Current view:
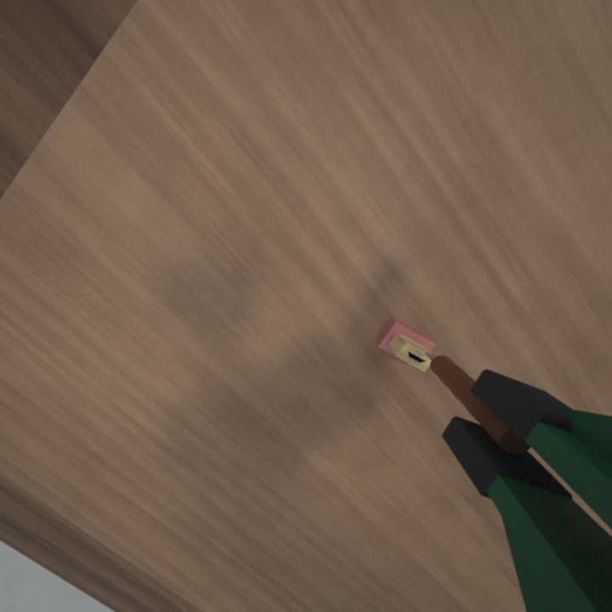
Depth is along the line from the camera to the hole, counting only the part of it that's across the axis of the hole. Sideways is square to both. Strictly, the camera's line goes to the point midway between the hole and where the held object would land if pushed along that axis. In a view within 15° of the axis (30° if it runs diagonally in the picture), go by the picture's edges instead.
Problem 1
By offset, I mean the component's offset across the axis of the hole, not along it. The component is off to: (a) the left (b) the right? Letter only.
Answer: b

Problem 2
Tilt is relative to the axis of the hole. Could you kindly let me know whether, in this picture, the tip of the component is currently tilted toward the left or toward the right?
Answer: The tip is tilted toward the left.

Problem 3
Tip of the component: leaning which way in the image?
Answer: Left

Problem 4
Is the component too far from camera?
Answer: No

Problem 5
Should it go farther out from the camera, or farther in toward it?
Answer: Farther out from the camera, 2 mm.
